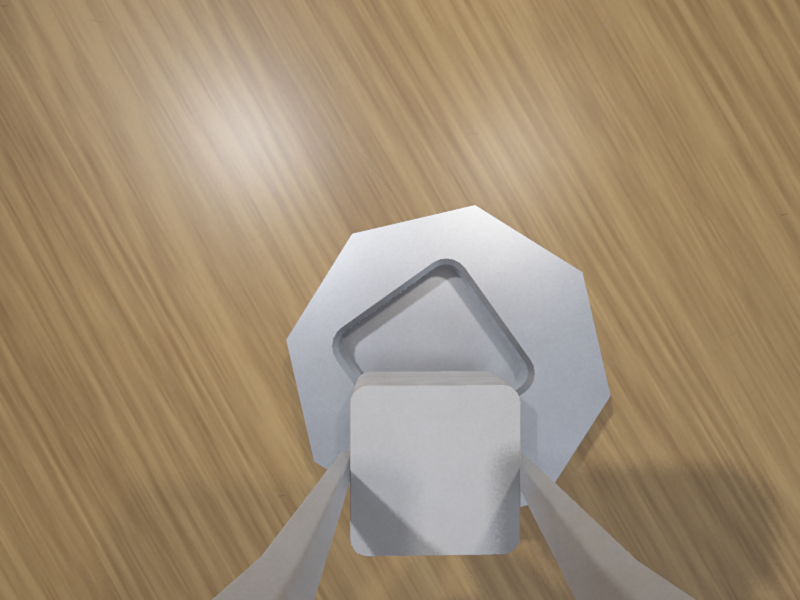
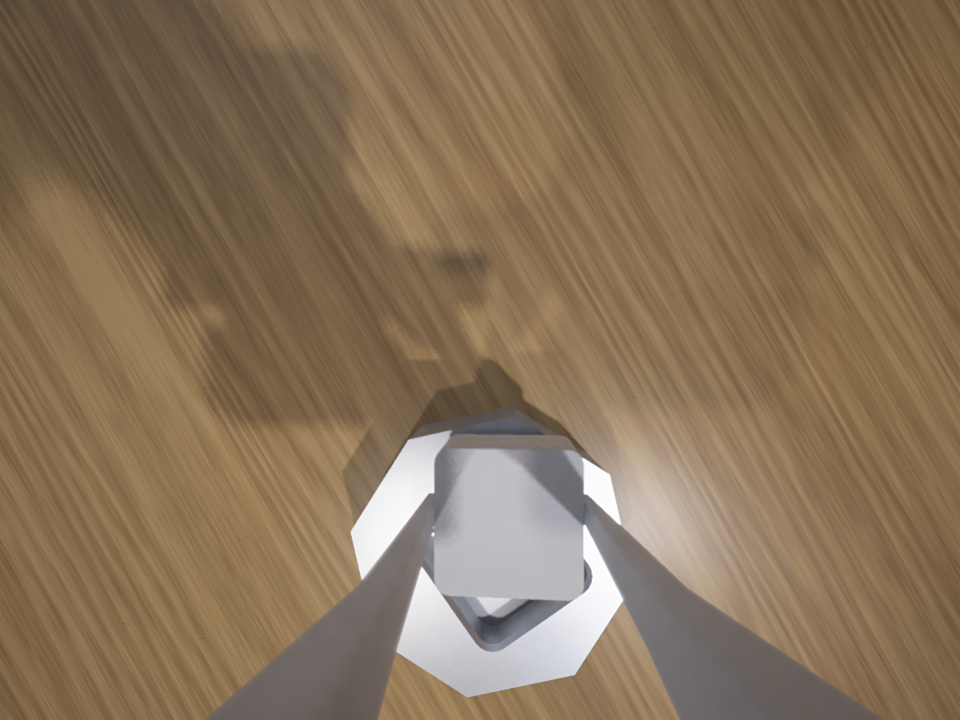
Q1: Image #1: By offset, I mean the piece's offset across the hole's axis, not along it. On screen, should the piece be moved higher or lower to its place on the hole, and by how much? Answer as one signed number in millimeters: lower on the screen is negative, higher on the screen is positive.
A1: +24.1 mm
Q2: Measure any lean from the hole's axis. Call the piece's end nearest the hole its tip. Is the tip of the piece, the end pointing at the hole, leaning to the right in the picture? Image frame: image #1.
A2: No
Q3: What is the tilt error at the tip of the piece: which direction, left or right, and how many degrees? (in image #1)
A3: Left, 2.9°
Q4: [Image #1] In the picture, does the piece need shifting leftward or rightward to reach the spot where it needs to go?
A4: It needs shifting rightward.
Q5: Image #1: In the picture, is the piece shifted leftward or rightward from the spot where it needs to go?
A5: It's shifted leftward.
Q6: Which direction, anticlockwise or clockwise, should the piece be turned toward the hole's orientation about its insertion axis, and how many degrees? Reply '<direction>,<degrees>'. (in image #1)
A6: anticlockwise,35.4
